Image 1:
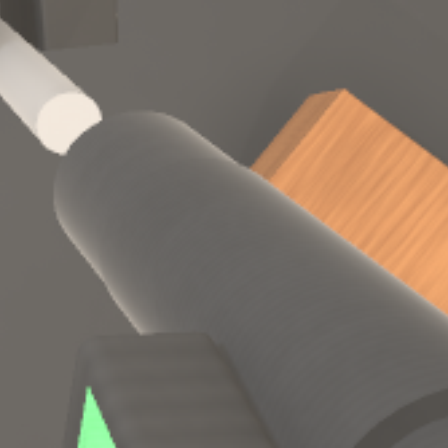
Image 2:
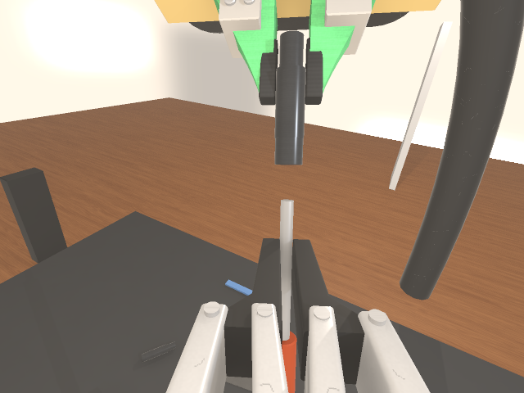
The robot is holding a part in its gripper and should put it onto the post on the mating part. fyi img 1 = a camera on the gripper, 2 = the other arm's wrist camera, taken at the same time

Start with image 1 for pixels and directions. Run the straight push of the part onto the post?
Yes. It's lined up and straight, so slide it straight on.

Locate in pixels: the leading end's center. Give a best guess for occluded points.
(132, 186)

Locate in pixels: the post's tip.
(69, 123)

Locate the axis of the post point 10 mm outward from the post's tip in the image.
(107, 162)

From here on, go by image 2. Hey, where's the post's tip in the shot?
(287, 200)

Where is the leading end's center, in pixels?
(288, 164)

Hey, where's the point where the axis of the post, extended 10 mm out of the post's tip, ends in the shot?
(287, 177)

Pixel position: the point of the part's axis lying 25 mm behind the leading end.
(290, 106)

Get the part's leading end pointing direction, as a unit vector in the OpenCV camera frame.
[-0.02, 0.99, 0.10]

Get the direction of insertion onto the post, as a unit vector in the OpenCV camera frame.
[-0.02, 1.00, 0.09]

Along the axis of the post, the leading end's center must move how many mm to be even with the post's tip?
15.8 mm

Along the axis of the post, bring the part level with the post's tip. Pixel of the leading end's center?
(287, 200)

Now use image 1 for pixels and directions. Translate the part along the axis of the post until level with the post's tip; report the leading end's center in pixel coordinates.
(68, 122)
